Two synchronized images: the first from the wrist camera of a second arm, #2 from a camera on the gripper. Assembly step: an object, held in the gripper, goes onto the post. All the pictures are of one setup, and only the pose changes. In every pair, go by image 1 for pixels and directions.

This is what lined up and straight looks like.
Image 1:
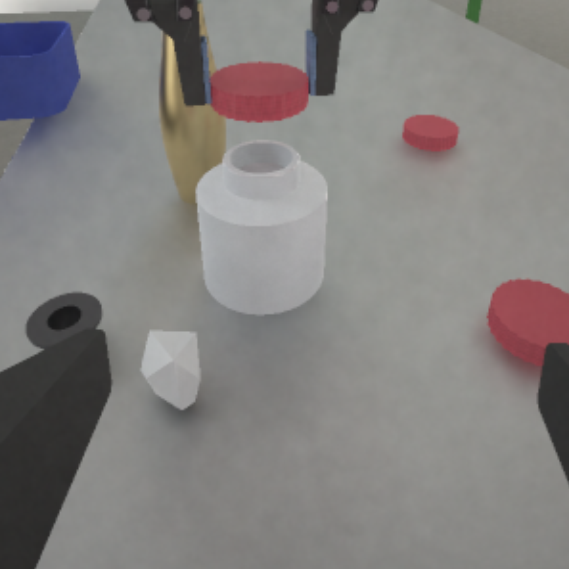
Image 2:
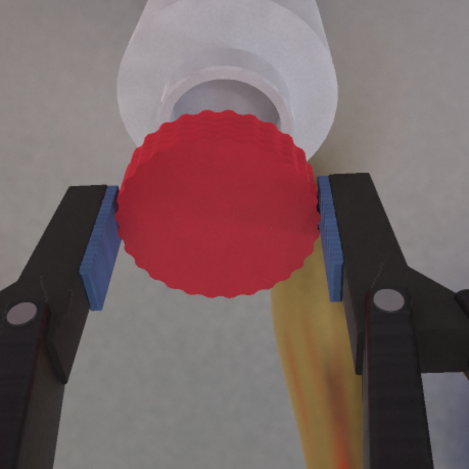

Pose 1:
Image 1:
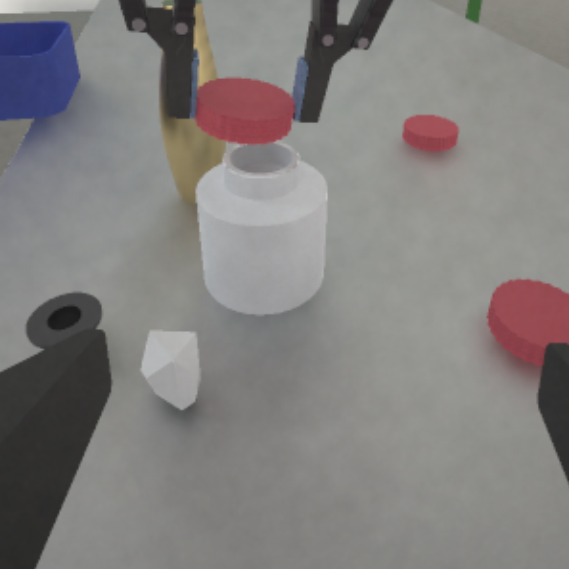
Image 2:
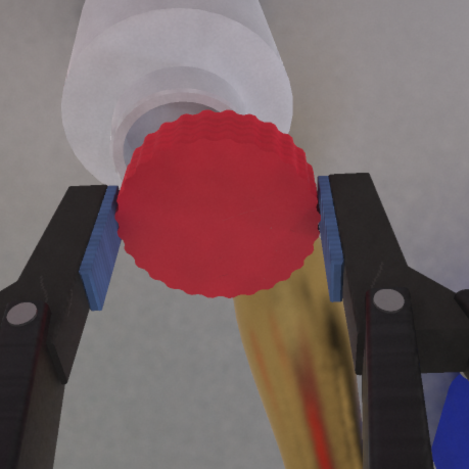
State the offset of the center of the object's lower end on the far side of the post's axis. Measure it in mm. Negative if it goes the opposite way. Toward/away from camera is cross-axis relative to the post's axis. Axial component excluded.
-3.1

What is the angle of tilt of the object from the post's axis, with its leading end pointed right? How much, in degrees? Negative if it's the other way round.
-8

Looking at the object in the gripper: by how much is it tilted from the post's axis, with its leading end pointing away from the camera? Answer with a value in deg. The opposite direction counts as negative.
2
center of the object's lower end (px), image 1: (243, 120)
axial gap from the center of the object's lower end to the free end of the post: 20.4 mm

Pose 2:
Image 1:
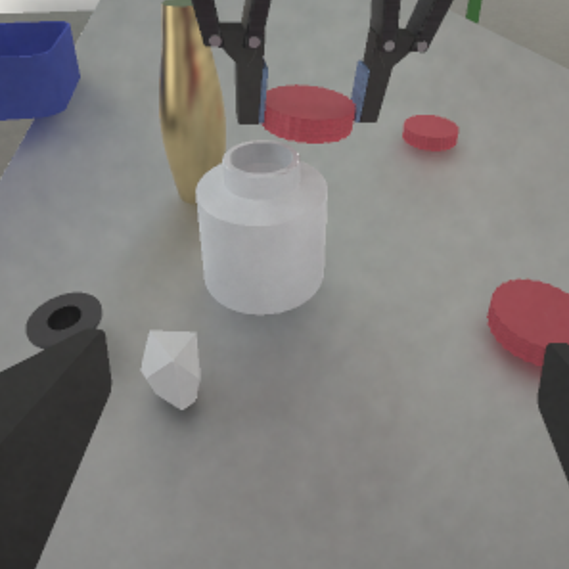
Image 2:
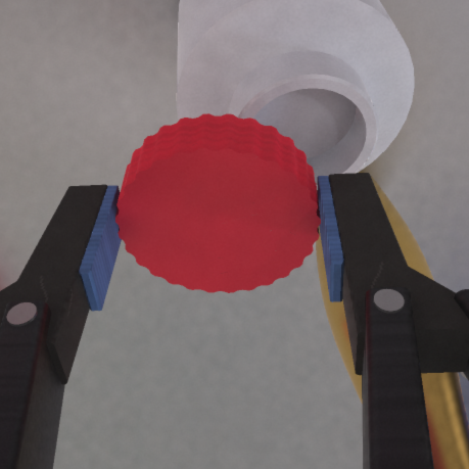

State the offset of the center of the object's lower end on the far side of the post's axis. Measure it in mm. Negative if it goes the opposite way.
5.0

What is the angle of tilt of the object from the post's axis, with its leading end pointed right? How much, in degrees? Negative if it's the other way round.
-5

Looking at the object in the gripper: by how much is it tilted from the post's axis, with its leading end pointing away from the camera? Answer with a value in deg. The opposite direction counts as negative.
-2
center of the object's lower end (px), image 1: (306, 123)
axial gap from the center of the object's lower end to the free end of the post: 14.7 mm

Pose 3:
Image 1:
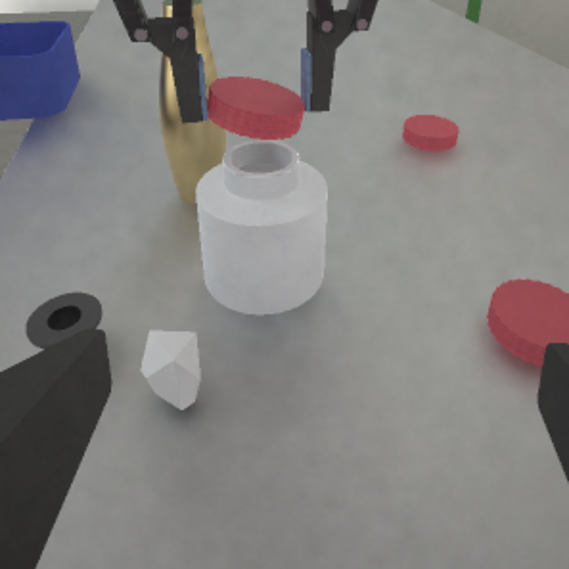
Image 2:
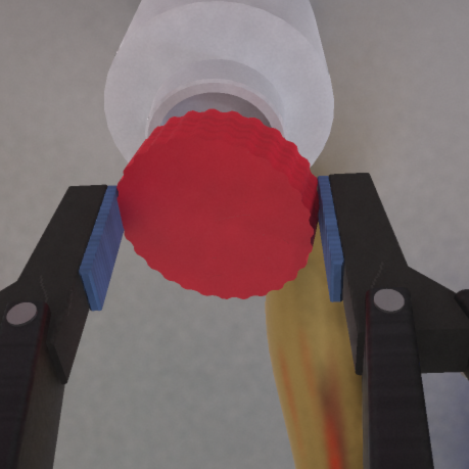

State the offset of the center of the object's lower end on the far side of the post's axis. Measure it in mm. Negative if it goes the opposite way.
-0.1

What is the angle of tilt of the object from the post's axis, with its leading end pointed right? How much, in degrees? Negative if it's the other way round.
-13

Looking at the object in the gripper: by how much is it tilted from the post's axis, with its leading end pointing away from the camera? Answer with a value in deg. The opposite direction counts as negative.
-1
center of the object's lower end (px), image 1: (253, 117)
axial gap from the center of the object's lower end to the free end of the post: 20.0 mm
